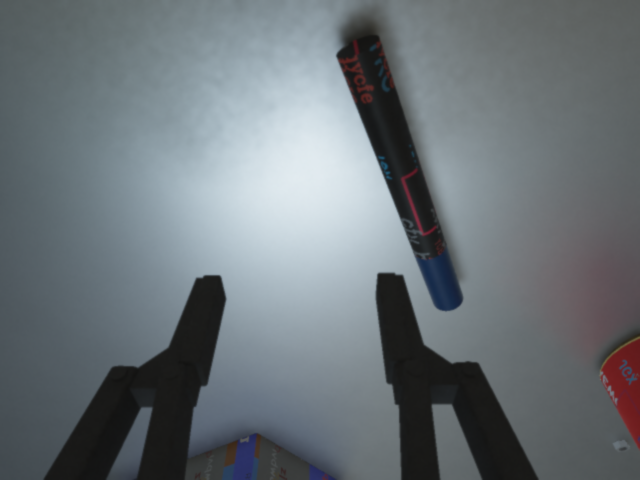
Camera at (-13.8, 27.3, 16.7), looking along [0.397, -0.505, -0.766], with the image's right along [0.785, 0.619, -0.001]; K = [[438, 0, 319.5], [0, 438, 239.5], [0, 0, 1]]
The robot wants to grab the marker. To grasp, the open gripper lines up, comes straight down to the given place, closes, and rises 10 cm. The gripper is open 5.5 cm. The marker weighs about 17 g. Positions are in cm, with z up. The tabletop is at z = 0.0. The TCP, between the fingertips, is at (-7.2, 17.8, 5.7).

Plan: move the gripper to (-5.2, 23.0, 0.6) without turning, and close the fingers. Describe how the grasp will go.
It's held firmly, and lifts cleanly.
